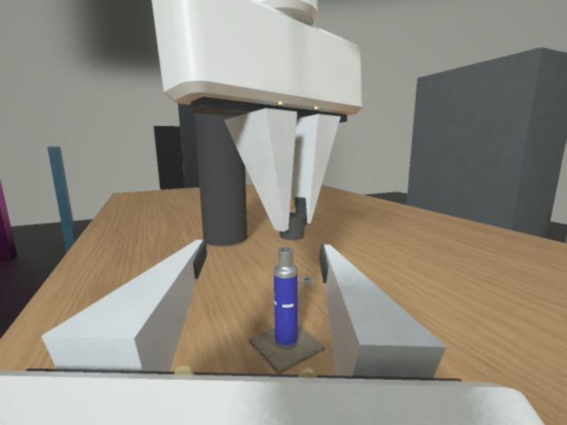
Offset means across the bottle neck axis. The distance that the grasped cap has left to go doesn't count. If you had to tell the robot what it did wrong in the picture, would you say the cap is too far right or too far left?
I'd say it's too far right.

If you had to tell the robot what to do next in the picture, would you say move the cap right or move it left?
I'd say move it left.
